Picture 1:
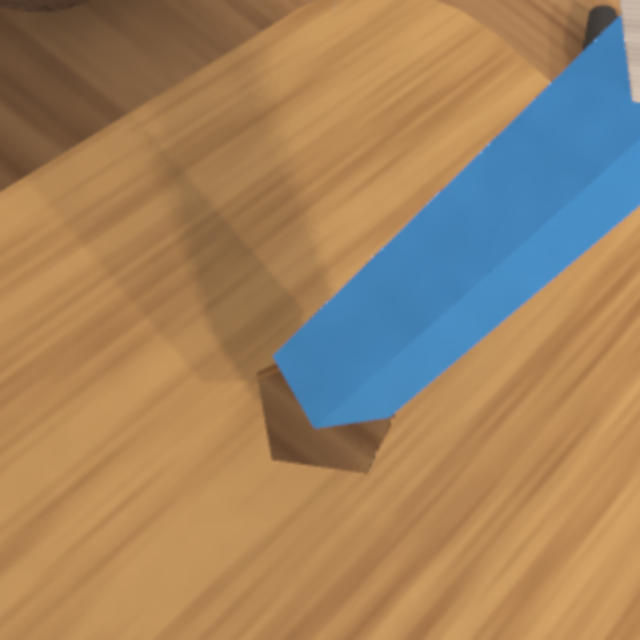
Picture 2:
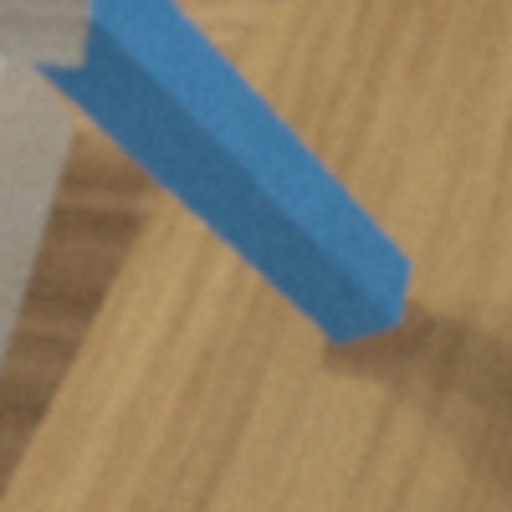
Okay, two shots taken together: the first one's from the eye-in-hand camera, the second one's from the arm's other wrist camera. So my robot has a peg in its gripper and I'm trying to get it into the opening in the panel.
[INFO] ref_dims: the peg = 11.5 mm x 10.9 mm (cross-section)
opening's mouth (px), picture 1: (328, 406)
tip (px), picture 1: (339, 369)
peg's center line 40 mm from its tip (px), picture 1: (598, 131)
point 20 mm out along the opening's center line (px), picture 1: (395, 294)
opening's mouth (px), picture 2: (373, 333)
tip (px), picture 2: (364, 294)
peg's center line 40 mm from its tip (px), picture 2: (155, 85)
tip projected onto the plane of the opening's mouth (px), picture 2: (381, 328)
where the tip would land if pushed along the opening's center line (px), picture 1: (317, 407)

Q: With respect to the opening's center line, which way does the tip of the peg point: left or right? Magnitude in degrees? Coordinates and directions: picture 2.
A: right, 11 degrees

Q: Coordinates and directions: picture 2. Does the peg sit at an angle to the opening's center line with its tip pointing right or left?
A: right

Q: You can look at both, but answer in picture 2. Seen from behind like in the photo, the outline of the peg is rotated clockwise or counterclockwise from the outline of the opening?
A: counterclockwise

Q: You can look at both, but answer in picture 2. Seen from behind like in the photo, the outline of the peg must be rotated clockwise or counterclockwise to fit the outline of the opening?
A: clockwise

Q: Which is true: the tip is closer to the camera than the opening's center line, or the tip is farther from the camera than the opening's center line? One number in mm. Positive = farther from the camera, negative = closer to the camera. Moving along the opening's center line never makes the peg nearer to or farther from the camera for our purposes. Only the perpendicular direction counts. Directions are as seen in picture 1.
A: -0.6

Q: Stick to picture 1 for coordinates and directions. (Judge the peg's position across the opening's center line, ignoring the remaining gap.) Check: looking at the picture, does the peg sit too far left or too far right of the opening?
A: Too far left

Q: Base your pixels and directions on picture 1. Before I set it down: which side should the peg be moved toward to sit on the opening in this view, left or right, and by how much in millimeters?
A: Right, 0.9 millimeters
